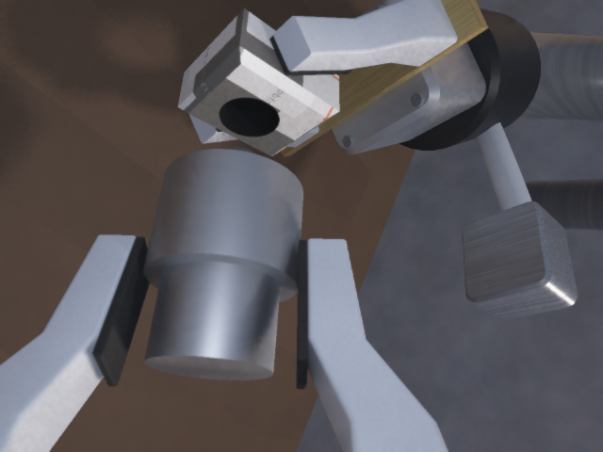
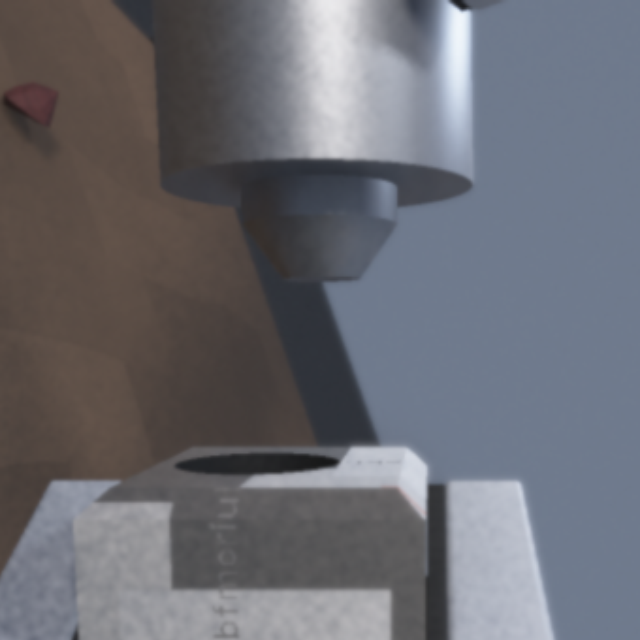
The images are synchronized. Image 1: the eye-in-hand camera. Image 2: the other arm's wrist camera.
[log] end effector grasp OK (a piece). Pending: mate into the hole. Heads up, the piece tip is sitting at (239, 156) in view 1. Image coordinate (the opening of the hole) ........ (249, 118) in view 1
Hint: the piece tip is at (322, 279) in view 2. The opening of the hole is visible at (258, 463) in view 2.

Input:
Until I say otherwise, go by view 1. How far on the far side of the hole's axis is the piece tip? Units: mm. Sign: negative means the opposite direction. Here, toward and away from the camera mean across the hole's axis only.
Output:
-8.7
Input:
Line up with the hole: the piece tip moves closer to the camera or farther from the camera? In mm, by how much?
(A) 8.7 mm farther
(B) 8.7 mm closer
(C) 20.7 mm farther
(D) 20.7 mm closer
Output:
A
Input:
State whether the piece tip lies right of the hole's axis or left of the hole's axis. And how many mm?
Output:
left, 1.7 mm
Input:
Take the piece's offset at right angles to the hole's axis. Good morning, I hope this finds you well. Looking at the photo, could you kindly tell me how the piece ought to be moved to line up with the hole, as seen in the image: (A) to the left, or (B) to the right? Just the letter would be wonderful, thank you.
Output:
B
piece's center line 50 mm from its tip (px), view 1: (211, 355)
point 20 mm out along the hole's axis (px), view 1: (243, 176)
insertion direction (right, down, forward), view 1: [0.03, -0.89, 0.45]
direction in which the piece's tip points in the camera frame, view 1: [0.06, -0.89, 0.45]
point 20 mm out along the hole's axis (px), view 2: (254, 273)
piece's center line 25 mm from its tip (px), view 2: (315, 45)
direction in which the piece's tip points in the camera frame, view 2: [0.02, 0.99, 0.10]
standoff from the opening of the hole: 19.7 mm
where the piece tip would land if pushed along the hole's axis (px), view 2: (324, 455)
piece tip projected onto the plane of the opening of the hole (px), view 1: (245, 97)
